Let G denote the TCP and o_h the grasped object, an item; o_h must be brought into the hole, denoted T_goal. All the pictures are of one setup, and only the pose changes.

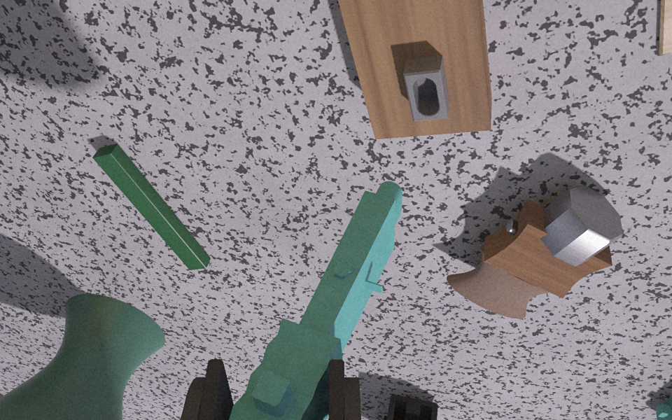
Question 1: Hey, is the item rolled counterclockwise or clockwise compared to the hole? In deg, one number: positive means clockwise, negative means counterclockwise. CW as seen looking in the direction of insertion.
12
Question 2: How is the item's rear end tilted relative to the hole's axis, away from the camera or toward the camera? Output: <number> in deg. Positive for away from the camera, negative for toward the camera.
3
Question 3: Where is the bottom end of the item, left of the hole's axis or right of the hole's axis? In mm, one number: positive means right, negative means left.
-3.3
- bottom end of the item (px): (391, 197)
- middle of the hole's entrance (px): (425, 97)
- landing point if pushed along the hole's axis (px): (409, 103)

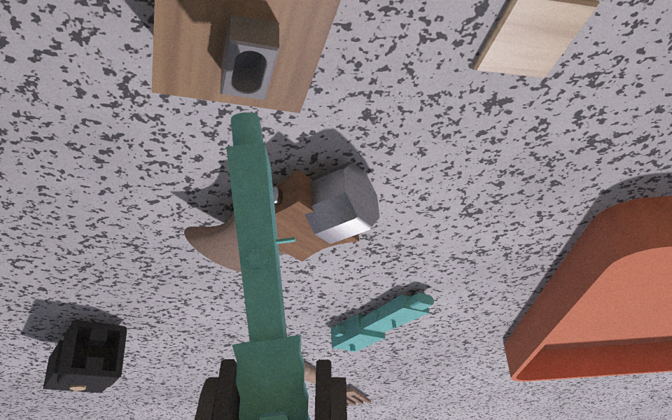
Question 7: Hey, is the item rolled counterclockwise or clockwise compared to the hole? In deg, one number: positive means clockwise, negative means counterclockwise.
-16
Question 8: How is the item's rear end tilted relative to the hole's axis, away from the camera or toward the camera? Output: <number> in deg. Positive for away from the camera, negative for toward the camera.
19
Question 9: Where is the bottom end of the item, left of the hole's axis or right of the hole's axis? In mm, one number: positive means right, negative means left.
-0.2
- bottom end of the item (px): (246, 122)
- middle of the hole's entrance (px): (248, 73)
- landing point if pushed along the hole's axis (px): (247, 79)

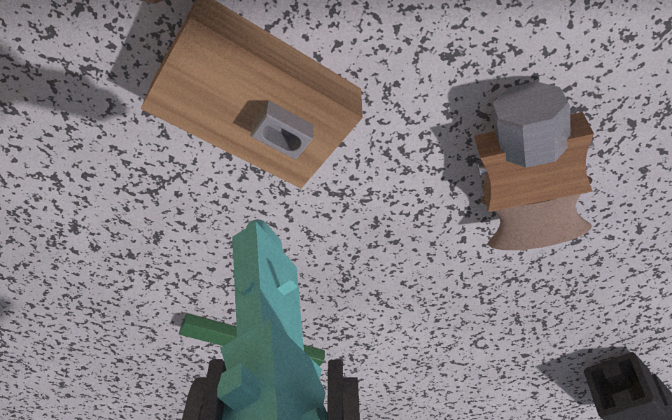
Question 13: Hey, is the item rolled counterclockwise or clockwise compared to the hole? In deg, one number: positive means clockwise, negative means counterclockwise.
24
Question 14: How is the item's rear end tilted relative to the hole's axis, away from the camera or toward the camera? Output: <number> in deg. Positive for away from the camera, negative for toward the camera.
-13
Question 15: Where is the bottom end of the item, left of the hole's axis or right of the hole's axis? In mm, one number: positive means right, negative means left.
-1.3
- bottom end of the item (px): (264, 235)
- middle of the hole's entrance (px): (281, 138)
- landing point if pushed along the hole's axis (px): (275, 146)

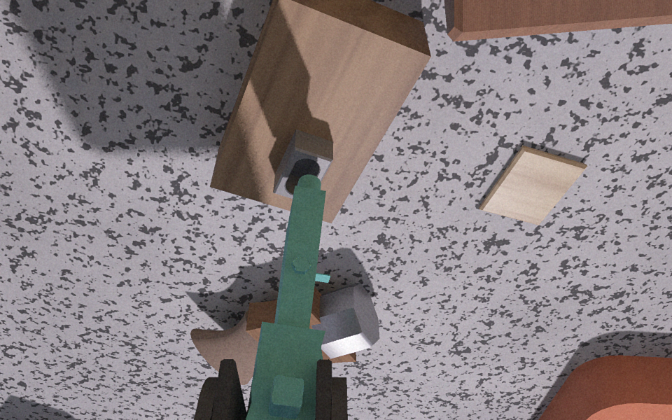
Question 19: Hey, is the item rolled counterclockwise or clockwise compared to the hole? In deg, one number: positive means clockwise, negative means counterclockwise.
-12
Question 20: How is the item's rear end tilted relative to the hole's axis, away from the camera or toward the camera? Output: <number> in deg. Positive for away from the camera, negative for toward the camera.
4
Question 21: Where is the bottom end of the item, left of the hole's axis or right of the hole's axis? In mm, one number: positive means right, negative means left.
1.3
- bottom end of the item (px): (308, 190)
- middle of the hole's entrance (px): (302, 177)
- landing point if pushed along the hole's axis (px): (308, 180)

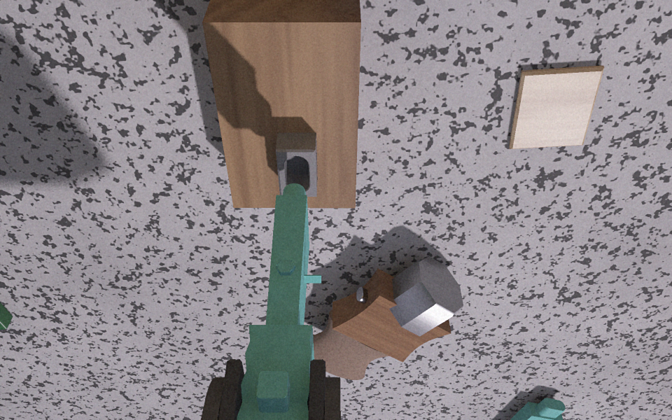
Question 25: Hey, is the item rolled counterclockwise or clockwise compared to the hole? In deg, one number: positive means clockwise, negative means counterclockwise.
0
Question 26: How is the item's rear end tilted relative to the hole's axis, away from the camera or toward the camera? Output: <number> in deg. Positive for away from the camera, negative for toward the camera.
0
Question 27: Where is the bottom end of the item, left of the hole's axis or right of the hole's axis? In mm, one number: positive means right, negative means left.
0.0
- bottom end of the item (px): (295, 200)
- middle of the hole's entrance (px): (296, 175)
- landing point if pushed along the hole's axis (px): (296, 175)

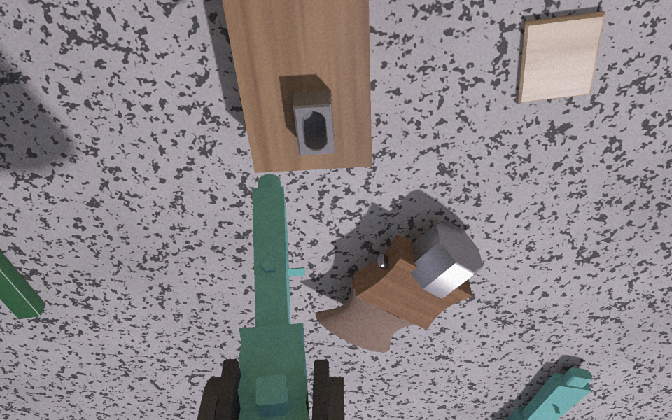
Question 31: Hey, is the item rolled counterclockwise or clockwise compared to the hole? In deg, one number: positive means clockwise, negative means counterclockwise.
3
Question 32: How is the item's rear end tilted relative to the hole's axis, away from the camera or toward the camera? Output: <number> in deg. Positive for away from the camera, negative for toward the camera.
5
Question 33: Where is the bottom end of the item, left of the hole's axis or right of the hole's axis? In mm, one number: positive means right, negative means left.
-8.3
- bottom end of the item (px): (270, 190)
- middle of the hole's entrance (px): (314, 131)
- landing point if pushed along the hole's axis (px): (276, 136)

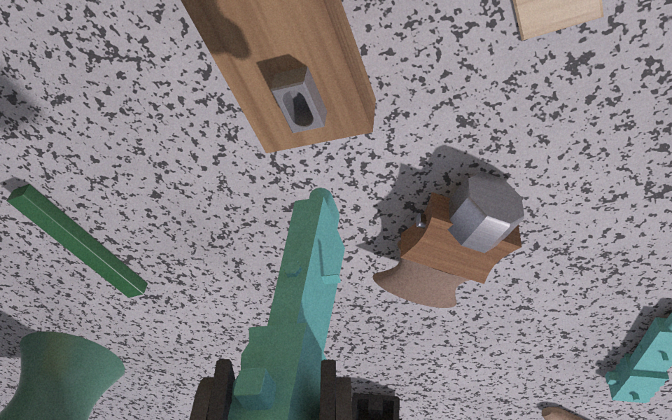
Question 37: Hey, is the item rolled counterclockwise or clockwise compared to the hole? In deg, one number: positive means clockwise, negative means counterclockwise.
1
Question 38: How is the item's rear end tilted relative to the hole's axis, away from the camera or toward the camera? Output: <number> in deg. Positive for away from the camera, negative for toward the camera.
-4
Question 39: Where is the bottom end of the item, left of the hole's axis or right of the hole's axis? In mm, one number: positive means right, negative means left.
9.5
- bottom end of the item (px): (325, 204)
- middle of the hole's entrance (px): (297, 109)
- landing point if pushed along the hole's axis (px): (337, 125)

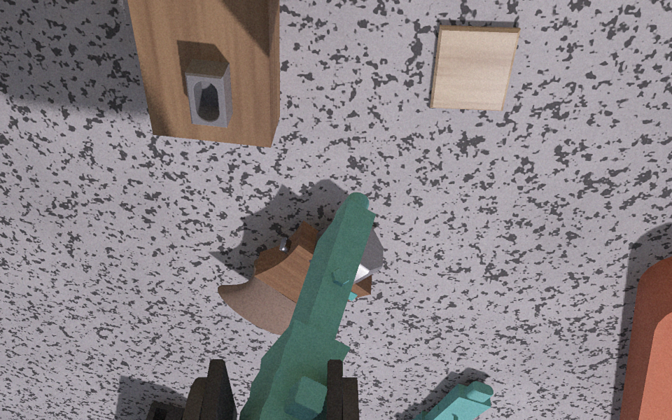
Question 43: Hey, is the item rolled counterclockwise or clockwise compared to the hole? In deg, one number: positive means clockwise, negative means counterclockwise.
23
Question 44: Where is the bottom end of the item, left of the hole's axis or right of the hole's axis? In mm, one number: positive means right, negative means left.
34.7
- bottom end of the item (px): (352, 207)
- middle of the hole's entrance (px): (206, 102)
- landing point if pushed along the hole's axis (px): (359, 149)
